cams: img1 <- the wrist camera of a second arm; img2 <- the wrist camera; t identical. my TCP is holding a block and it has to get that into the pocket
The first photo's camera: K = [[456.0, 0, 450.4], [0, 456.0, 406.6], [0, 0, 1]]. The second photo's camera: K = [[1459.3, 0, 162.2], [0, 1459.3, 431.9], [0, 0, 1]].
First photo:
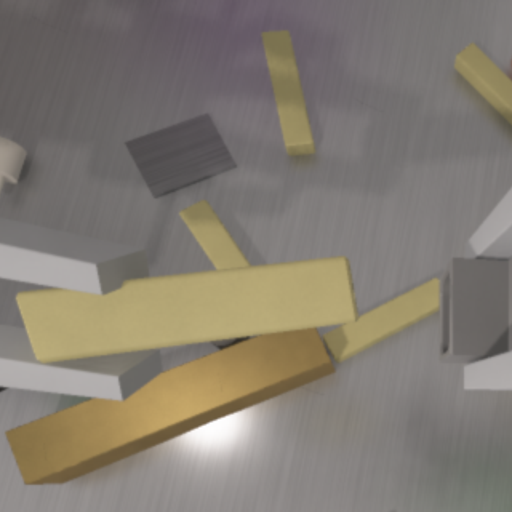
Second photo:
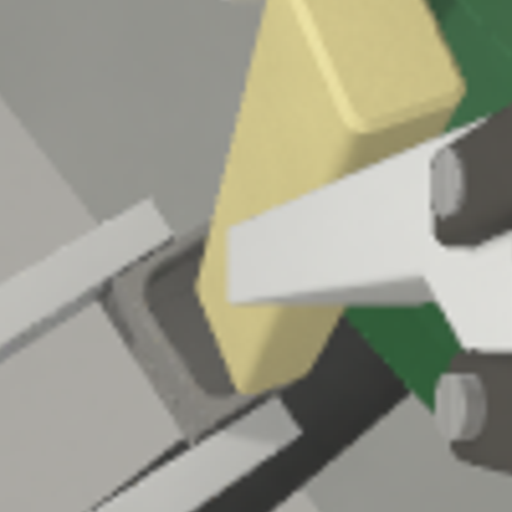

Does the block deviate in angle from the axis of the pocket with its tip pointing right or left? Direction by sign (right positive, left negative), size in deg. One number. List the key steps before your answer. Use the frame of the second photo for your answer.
Tip at x=252, y=327
50 mm back along its center line: x=305, y=192
If it were straight, that would be at x=326, y=263
The difference has a component of 19.1 px left
At about 8.54 px/mm, that's 19.1 / 8.54 = 2.2 mm
Its rear end leans asin(2.2 / 50) = 3° that way, so its tip points right
Answer: 3
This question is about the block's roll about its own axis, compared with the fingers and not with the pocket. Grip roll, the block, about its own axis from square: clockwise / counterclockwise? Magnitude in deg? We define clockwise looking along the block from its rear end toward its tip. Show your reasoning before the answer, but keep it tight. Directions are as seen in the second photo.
Across its tip, its midline runs from x=221, y=338 to x=284, y=316
Square in the fingers, that would run from x=218, y=328 to x=286, y=327
So it's rolled about 19° counterclockwise
Answer: 19 degrees counterclockwise
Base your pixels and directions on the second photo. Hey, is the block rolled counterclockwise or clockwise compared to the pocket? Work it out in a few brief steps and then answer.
Across its tip, its midline runs from x=221, y=338 to x=284, y=316
Matched to the pocket, that would run from x=224, y=345 to x=280, y=310
So it's rolled about 13° clockwise
Answer: Clockwise
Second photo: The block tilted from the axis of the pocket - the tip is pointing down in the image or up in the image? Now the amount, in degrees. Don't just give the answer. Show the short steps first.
Tip at x=252, y=327
50 mm back along its center line: x=305, y=192
If it were straight, that would be at x=326, y=263
The difference has a component of 71.7 px up in the image
At about 8.57 px/mm, that's 71.7 / 8.57 = 8.4 mm
Its rear end leans asin(8.4 / 50) = 10° that way, so its tip points down in the image
Answer: 10 degrees down
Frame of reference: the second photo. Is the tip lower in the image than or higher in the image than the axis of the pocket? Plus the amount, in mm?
6.1 mm lower
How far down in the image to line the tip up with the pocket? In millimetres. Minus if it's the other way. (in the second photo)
-6.1
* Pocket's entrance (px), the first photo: x=444, y=313
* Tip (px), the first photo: x=353, y=289
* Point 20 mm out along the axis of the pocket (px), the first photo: x=382, y=310
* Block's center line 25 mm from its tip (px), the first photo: x=270, y=299
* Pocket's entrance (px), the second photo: x=218, y=317
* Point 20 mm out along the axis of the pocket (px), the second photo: x=236, y=297
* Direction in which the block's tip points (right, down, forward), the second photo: [-0.06, 0.24, 0.97]
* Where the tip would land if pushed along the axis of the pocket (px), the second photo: x=223, y=353
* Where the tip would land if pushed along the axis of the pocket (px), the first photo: x=446, y=294
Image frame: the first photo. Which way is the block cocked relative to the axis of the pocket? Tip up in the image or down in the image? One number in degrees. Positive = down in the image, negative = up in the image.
-10
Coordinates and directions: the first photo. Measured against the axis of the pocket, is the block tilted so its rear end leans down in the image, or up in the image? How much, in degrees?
10 degrees down
